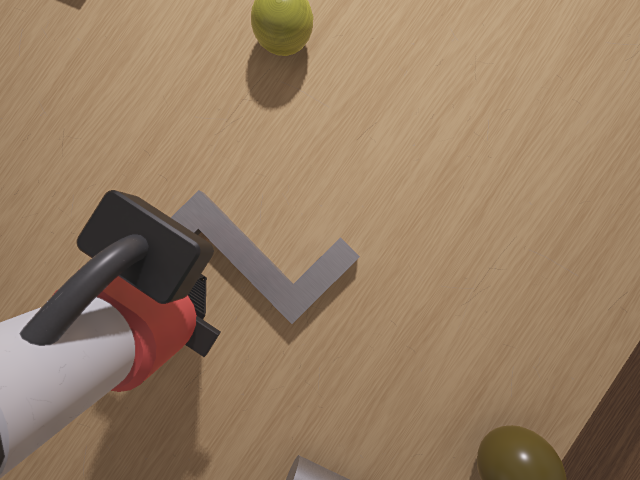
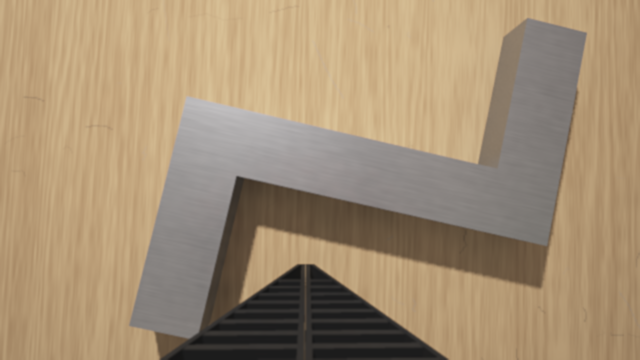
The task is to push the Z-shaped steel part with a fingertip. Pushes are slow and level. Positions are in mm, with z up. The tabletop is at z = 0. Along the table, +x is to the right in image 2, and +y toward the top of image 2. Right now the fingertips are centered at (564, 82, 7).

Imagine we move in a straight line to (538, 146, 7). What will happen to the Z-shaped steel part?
It slides, and turns clockwise by about 15° (seen from above).
